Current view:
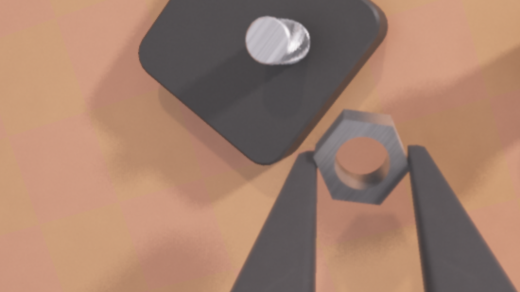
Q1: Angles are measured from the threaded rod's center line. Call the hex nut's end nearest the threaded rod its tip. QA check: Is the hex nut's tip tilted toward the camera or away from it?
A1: The tip is tilted 9° away from the camera.

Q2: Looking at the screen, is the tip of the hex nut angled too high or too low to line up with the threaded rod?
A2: Too high

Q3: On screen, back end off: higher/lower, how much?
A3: Lower, 12°

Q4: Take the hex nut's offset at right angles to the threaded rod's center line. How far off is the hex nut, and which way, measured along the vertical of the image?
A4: 25.9 mm toward the bottom

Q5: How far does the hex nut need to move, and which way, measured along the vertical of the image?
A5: 25.9 mm toward the top

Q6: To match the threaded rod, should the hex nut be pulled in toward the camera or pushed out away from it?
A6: Pushed out

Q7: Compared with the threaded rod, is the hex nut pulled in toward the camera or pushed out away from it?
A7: Pulled in

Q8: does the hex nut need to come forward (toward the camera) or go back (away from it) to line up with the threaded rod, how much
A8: back, 14.7 mm
